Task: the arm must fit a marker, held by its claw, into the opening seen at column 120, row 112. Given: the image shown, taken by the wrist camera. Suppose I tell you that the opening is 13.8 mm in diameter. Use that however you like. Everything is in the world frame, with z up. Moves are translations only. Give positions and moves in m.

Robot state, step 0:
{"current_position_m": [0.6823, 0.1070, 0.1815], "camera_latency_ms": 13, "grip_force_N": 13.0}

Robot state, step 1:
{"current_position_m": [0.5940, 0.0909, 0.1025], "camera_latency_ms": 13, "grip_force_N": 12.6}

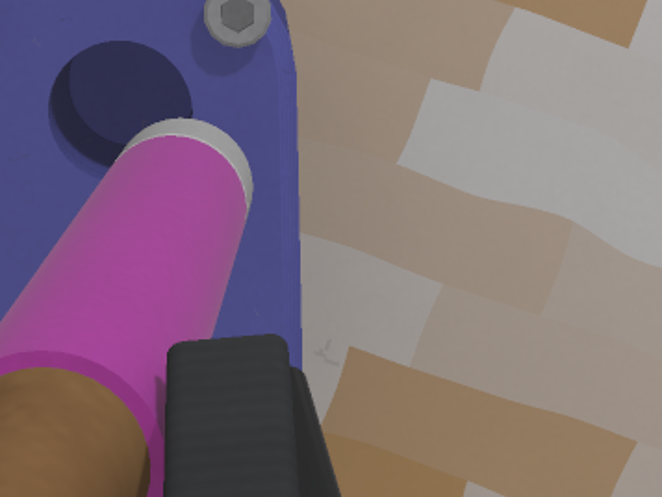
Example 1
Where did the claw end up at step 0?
[0.6823, 0.1070, 0.1815]
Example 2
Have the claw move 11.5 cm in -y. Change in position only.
[0.0000, -0.1150, 0.0000]
